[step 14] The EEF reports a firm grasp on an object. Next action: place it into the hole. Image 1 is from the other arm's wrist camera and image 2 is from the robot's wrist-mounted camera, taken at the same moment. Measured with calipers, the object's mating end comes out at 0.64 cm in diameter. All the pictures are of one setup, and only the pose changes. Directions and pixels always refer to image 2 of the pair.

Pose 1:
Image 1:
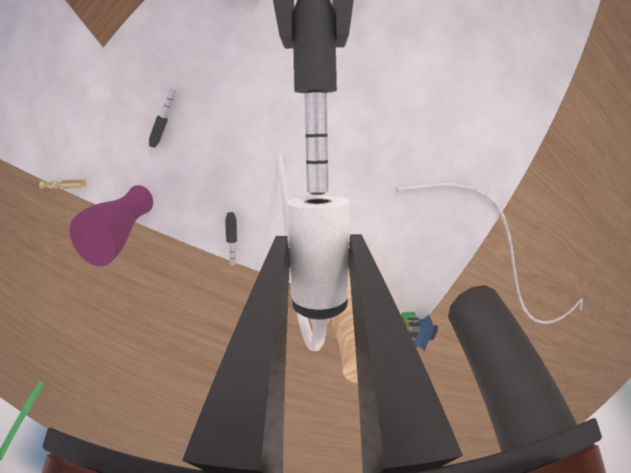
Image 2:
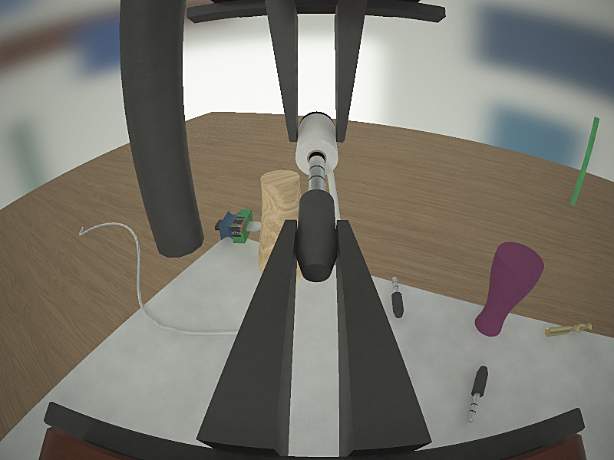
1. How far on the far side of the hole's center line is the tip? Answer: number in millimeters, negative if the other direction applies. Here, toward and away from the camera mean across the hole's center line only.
0

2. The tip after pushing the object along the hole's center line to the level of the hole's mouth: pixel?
(316, 158)

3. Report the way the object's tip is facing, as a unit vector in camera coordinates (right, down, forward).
[0.03, -0.67, 0.74]

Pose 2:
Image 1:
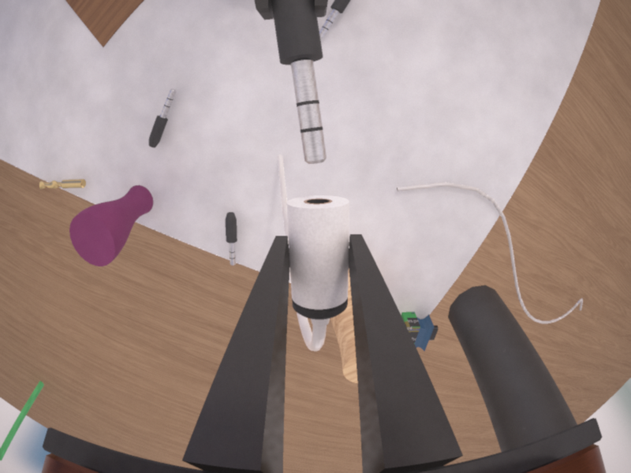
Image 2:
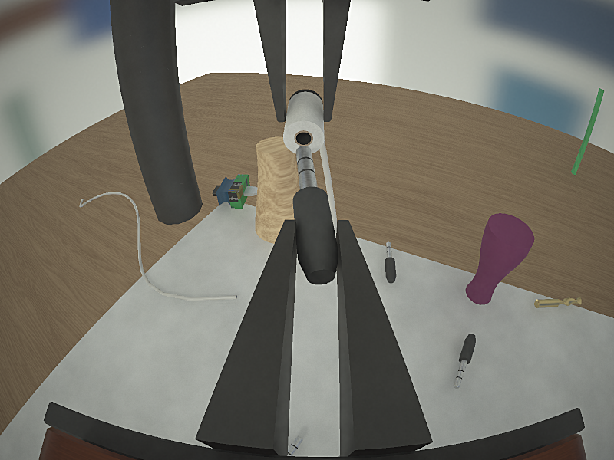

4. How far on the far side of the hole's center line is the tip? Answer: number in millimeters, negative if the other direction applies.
-1

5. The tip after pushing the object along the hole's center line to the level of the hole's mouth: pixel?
(304, 135)

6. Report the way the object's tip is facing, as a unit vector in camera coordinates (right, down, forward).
[-0.09, -0.75, 0.65]

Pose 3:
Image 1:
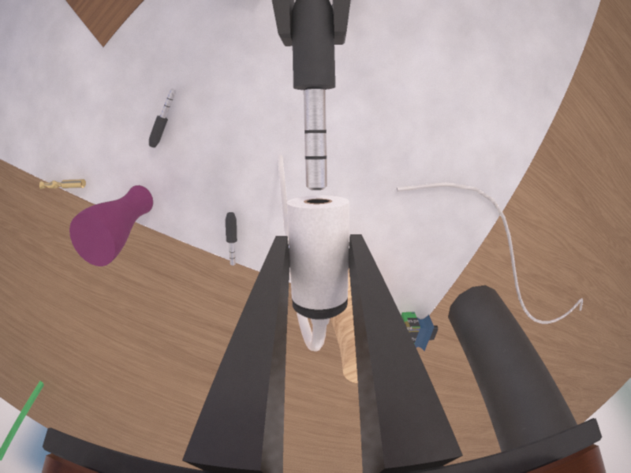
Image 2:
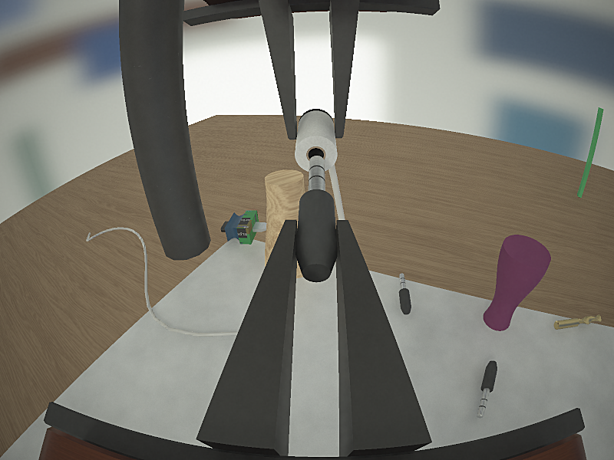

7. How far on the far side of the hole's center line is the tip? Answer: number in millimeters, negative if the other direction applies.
1

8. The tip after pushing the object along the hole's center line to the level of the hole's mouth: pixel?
(316, 157)

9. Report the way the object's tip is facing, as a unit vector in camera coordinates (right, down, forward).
[0.03, -0.67, 0.74]

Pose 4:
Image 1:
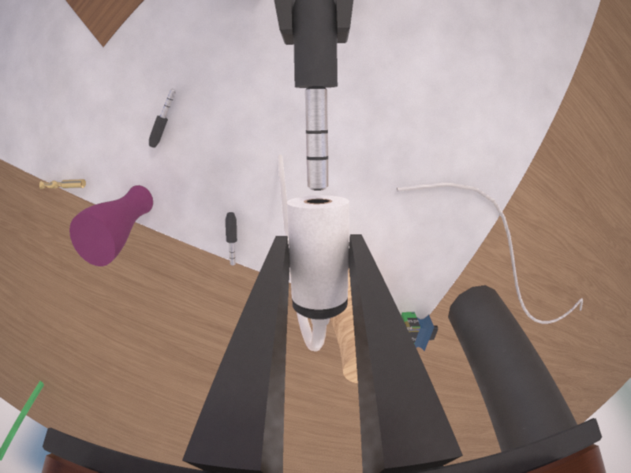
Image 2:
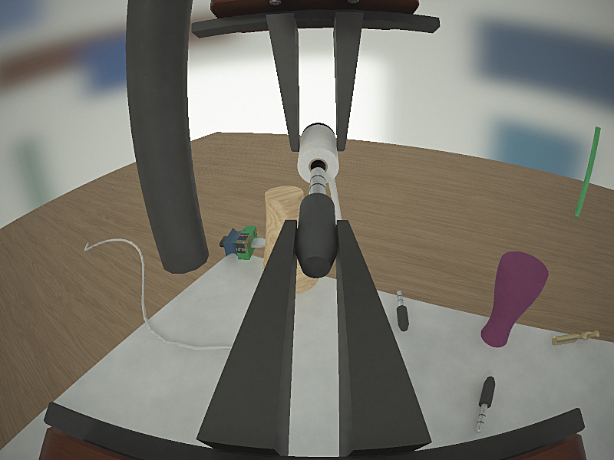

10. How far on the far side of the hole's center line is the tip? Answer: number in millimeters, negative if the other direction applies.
1

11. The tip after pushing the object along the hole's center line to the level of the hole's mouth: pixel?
(318, 169)

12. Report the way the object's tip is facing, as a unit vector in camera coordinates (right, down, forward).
[0.04, -0.57, 0.82]
